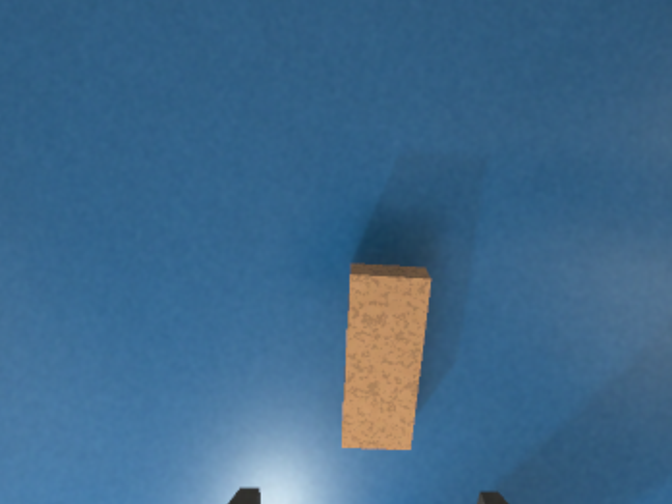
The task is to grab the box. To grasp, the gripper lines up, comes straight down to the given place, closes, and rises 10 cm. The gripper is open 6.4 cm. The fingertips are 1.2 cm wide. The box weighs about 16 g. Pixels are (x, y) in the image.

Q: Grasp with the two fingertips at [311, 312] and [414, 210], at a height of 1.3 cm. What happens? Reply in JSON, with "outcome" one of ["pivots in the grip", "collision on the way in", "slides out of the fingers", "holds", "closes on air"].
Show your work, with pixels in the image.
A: Way in: clear.
The fingers overlap it by 0.8 cm from their tips.
They meet a corner or a slope.
That's too steep for friction to hold.
Answer: {"outcome": "slides out of the fingers"}
